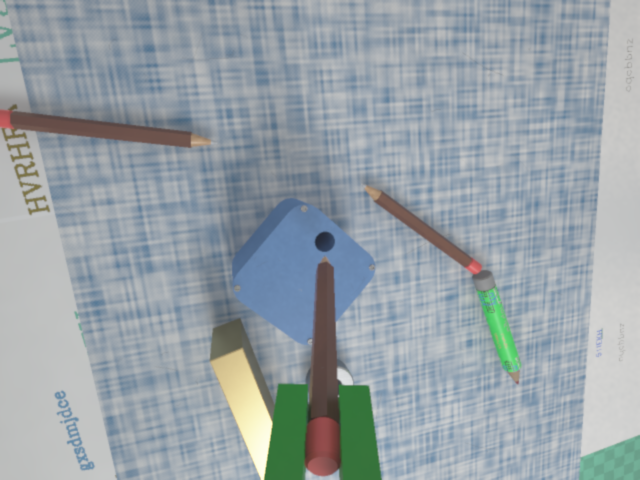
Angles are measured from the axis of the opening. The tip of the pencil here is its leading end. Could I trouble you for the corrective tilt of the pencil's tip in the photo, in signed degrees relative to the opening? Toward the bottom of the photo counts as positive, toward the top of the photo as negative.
+14°
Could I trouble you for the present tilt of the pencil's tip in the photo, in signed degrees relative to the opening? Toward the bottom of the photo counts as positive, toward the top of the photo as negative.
-14°
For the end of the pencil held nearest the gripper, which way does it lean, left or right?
left
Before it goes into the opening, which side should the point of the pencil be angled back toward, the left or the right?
It should be angled back toward the left.
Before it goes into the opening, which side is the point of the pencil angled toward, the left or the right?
It's angled toward the right.
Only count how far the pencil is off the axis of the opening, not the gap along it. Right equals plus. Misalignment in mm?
-2.4 mm
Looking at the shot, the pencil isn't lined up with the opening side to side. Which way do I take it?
Right
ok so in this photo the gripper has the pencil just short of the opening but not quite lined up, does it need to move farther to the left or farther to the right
farther to the right
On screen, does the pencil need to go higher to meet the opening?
Yes
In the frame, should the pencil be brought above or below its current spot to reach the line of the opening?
Above
